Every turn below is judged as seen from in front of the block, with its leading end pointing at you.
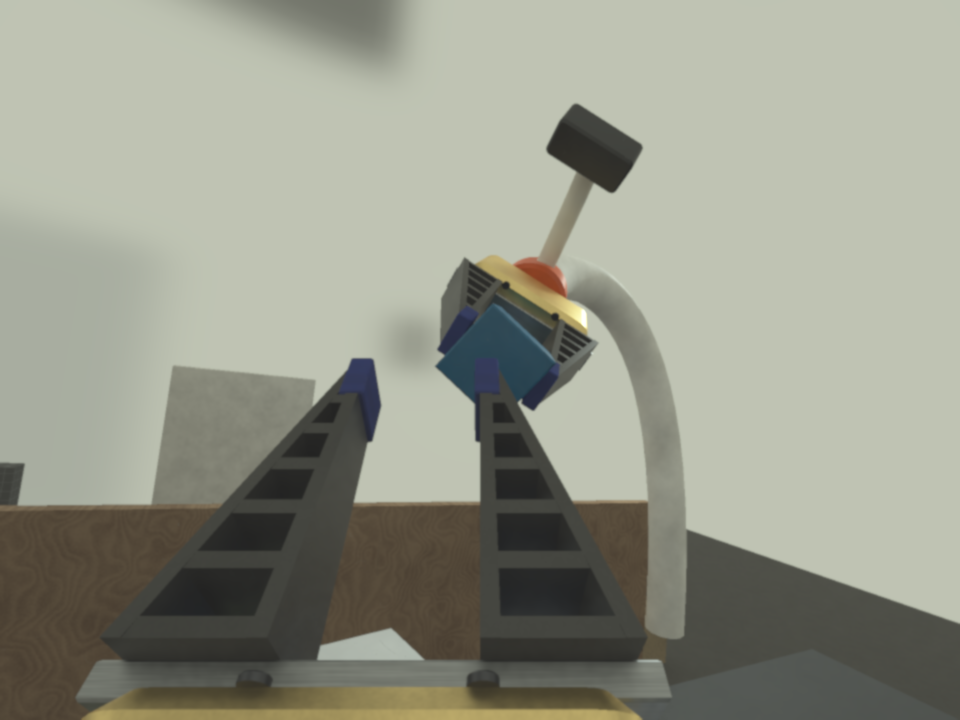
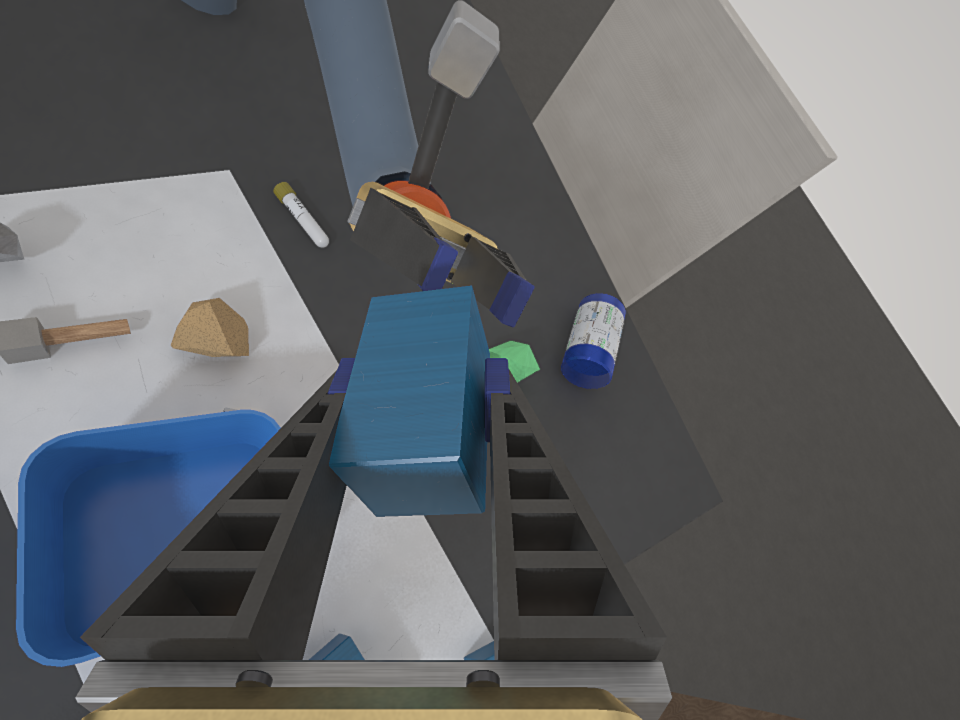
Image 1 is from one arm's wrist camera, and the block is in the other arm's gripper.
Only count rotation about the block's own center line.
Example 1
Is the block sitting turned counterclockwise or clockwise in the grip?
Clockwise
